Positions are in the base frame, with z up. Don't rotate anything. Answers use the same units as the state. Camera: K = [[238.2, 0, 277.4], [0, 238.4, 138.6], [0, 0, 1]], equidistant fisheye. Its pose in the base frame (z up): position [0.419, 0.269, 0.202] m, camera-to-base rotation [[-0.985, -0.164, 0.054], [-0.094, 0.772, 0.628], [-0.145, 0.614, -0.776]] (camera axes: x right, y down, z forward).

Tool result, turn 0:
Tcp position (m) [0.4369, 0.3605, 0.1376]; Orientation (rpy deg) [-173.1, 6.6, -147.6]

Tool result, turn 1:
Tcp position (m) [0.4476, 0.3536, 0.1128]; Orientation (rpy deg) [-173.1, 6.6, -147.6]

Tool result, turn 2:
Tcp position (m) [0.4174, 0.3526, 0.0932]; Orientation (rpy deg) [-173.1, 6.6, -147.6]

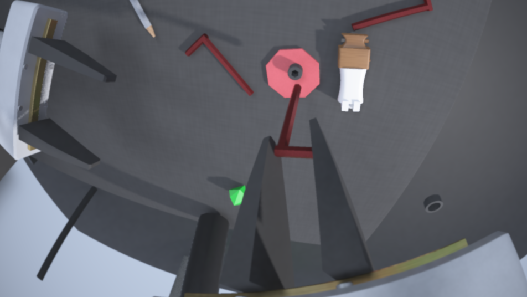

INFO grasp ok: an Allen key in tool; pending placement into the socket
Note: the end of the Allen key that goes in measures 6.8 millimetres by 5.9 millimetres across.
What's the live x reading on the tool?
0.4174 m
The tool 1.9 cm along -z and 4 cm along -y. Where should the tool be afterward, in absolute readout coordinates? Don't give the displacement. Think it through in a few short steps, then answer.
Now at [0.4174, 0.3526, 0.0932]
Move by [0.0000, -0.0400, -0.0190]
x: 0.4174 + 0.0000 = 0.4174
y: 0.3526 - 0.0400 = 0.3126
z: 0.0932 - 0.0190 = 0.0742
Answer: [0.4174, 0.3126, 0.0742]
